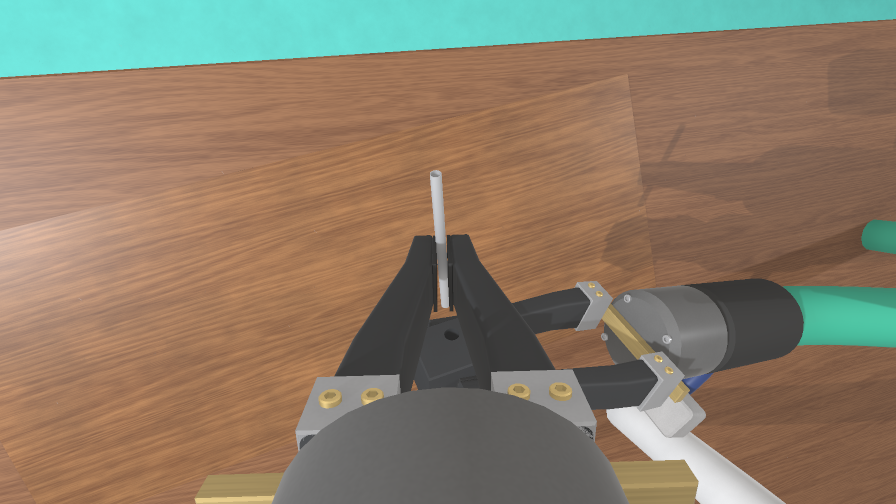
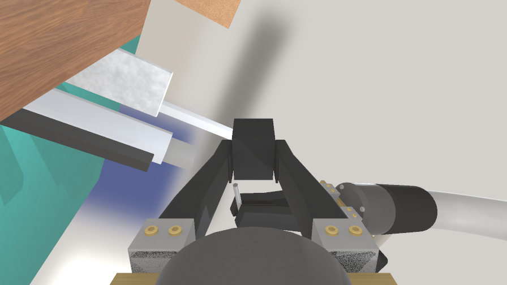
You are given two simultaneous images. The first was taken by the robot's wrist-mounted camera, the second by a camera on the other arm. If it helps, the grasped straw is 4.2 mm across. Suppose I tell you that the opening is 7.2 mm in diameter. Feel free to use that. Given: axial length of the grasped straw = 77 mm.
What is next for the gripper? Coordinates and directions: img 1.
Tilt the grasped straw's rear end 7° further from the camera, pivoting on its tip. Move the grasped straw 0.002 m to the right and 0.009 m nearer to the camera. Then guide it straight in.
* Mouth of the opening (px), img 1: (451, 334)
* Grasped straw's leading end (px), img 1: (445, 304)
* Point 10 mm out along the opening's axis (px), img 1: (451, 320)
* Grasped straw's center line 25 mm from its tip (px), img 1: (443, 269)
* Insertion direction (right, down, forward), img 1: [0.02, 0.76, 0.65]
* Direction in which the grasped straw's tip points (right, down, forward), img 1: [0.04, 0.68, 0.73]
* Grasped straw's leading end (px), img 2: (235, 185)
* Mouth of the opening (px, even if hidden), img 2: (246, 173)
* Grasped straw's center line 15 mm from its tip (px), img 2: (237, 197)
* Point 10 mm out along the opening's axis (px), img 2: (246, 183)
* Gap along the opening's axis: 0.011 m
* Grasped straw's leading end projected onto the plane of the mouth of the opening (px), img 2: (234, 174)
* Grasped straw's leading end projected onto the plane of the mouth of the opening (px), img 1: (446, 320)
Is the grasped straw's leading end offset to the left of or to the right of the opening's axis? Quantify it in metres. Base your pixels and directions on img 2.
0.009 m left
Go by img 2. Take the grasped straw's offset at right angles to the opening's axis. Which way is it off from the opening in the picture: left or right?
Left
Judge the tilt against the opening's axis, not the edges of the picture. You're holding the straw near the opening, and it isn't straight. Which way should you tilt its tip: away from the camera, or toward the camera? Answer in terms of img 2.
away
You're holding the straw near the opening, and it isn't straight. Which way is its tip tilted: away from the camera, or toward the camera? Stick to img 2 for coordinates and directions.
toward
